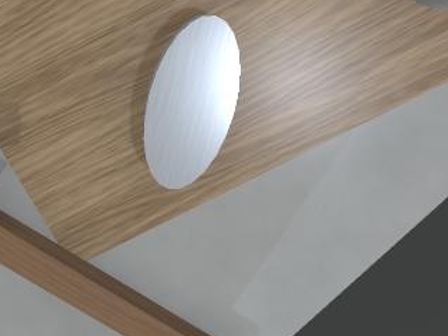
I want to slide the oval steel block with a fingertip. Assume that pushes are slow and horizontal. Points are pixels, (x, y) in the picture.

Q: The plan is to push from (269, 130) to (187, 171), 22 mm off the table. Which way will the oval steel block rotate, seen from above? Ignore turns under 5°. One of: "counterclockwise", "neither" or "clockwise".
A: clockwise
